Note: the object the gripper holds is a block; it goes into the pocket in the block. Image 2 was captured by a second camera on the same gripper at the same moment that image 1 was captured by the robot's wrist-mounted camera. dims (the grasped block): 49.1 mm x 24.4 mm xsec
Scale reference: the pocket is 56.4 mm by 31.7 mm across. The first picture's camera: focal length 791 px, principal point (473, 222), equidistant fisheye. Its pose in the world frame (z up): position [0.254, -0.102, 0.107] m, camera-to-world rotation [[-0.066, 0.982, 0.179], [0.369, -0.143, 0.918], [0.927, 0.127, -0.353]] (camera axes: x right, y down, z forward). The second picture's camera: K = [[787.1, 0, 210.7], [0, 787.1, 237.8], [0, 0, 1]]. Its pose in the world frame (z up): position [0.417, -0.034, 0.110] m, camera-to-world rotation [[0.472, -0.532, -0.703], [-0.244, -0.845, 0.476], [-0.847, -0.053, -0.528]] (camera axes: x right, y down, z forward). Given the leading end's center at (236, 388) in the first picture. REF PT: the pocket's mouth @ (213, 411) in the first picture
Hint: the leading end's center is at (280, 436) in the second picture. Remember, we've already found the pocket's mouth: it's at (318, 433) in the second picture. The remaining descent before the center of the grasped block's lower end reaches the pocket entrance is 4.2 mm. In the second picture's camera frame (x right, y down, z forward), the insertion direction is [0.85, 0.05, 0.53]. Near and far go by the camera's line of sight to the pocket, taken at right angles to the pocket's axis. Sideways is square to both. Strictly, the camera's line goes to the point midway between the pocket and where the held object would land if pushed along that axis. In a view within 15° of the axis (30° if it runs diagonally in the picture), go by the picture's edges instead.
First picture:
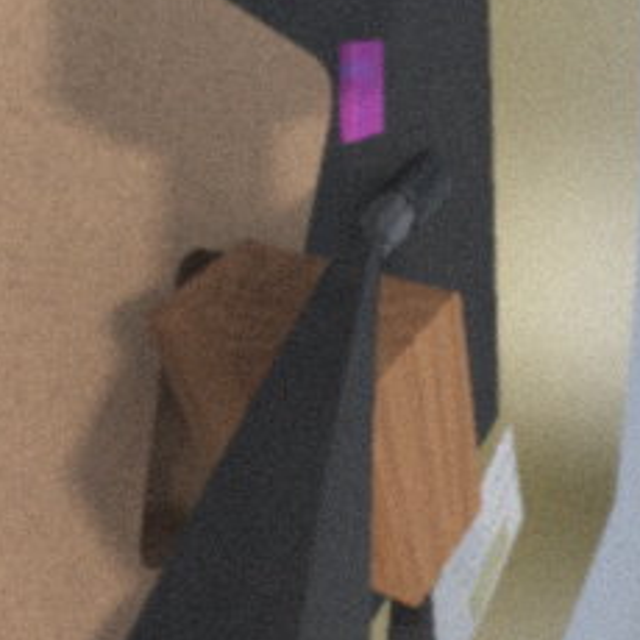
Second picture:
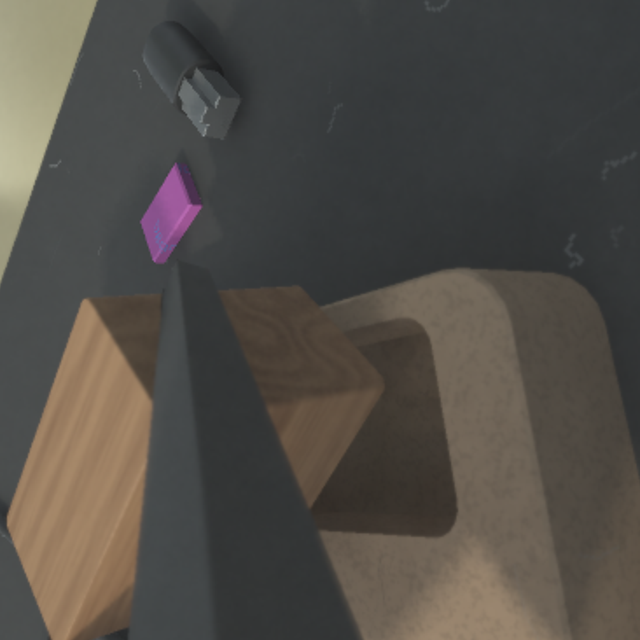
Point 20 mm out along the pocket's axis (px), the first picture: (307, 441)
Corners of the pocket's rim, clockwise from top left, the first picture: (182, 243), (287, 265), (244, 542), (136, 575)
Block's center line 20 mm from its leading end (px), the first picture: (327, 425)
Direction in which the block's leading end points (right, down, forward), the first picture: [-0.88, -0.18, 0.43]
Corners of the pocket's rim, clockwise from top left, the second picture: (221, 362), (426, 310), (463, 539), (237, 525)
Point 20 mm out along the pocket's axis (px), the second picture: (219, 443)
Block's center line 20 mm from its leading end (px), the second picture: (185, 456)
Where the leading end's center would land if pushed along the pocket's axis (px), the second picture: (299, 434)
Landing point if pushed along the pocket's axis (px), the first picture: (218, 383)
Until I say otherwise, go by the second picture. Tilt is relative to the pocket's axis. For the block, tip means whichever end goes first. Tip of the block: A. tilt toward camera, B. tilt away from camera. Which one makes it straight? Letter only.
A
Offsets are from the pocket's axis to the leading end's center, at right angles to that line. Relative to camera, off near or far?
Far
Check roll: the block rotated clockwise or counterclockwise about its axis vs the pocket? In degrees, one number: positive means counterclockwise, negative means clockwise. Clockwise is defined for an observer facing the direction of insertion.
39
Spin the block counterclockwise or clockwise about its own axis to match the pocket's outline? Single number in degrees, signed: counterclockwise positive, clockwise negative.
-39
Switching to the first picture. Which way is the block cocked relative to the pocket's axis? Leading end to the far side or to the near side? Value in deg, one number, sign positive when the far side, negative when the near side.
4
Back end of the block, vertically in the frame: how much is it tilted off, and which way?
5°, down
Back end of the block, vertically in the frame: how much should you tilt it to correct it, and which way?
5°, up
